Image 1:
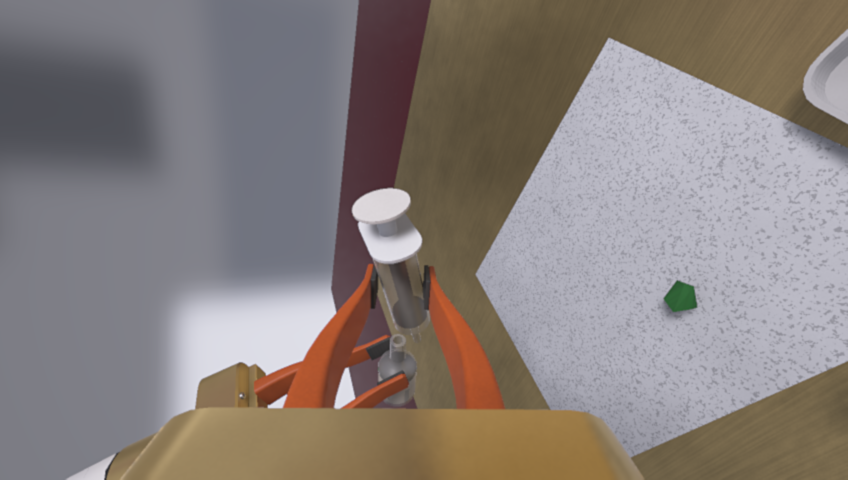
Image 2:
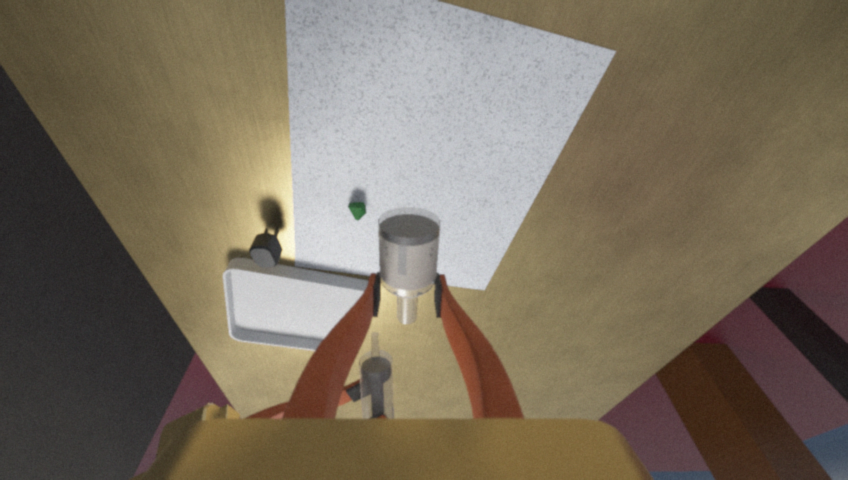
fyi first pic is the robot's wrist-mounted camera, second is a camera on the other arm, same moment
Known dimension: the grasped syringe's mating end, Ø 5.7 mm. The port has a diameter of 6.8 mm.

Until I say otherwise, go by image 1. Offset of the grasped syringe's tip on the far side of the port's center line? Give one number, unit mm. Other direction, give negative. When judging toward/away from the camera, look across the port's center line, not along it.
-16
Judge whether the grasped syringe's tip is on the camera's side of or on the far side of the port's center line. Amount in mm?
camera's side, 16 mm
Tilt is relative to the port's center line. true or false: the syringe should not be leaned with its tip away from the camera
true
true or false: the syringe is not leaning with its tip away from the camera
false
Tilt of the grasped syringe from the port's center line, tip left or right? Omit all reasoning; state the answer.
right
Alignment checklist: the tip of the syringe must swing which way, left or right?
left
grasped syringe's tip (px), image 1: [417, 340]
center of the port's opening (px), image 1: [398, 340]
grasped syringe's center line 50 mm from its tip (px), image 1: [402, 285]
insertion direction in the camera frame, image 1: [-0.06, 0.80, 0.59]
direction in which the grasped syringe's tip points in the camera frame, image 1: [0.15, 0.76, 0.63]
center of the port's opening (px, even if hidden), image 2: [407, 317]
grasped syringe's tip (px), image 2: [374, 333]
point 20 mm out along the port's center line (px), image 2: [406, 341]
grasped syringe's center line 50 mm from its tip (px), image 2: [377, 396]
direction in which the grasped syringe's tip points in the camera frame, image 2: [0.02, -0.93, -0.37]
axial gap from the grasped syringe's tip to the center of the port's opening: 21 mm
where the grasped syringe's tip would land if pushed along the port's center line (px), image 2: [373, 309]
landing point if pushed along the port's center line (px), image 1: [416, 360]
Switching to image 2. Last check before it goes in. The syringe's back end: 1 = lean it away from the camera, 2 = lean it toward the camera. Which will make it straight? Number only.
1
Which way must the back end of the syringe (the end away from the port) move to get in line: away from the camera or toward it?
Away from the camera
